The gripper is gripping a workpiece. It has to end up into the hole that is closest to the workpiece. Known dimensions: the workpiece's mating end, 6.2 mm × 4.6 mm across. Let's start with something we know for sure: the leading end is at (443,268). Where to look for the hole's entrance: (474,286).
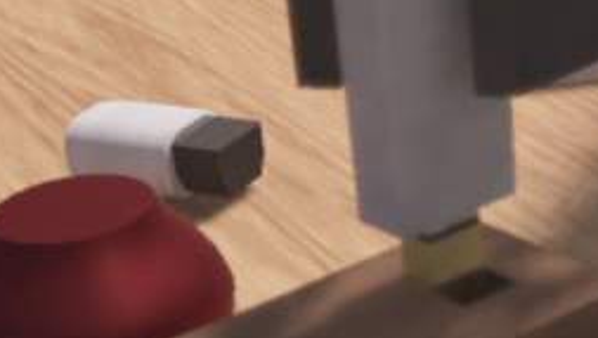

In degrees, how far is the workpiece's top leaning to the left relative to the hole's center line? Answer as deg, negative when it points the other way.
0.0
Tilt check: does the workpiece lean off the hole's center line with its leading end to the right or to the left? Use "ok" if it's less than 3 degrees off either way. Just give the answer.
ok
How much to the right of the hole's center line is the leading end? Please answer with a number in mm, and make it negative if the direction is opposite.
-3
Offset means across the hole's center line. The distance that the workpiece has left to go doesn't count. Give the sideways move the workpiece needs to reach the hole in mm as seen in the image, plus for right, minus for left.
+3 mm
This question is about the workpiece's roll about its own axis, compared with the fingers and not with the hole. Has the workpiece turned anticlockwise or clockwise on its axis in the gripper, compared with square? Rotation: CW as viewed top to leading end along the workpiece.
clockwise
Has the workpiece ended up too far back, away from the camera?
Yes
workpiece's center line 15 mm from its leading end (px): (430,119)
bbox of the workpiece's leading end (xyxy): [403, 250, 483, 286]
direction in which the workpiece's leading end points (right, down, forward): [0.11, 0.82, 0.57]
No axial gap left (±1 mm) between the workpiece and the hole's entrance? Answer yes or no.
yes
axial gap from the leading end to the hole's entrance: 0 mm
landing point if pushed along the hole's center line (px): (443,269)
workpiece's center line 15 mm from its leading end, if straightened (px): (430,119)
